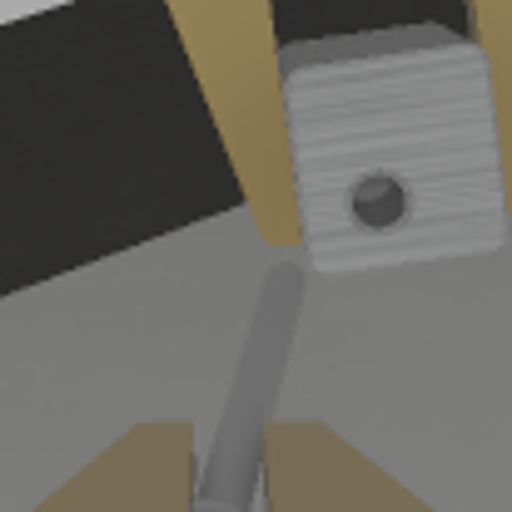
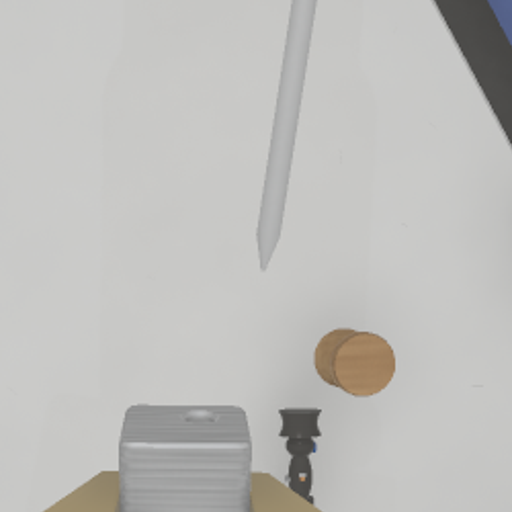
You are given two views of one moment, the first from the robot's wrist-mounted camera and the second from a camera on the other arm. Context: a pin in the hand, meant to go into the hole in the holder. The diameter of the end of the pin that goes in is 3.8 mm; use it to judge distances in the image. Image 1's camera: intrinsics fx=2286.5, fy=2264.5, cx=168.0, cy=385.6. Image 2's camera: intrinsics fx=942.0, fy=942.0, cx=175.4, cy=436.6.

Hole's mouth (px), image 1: x=379, y=202
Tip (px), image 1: x=290, y=263
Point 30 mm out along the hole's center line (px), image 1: x=401, y=245
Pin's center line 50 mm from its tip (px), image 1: x=231, y=473
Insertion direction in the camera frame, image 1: [0.03, -0.20, 0.98]
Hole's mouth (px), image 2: x=199, y=416
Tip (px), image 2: x=262, y=271
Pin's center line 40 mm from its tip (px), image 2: x=302, y=11
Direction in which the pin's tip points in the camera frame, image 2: [-0.14, 0.97, 0.18]
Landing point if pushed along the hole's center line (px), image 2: x=257, y=415
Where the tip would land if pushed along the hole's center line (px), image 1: x=284, y=227

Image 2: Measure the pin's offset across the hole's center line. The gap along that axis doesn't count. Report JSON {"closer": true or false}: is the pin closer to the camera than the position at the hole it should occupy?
{"closer": false}

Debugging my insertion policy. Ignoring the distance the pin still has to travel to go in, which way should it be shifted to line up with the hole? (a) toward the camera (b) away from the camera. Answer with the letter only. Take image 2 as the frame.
a

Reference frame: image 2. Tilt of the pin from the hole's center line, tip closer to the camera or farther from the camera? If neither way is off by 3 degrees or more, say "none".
Closer

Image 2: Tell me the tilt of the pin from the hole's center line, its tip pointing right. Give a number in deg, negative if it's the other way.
-7

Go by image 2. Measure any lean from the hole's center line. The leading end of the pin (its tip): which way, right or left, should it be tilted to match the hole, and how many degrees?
Right, 7°
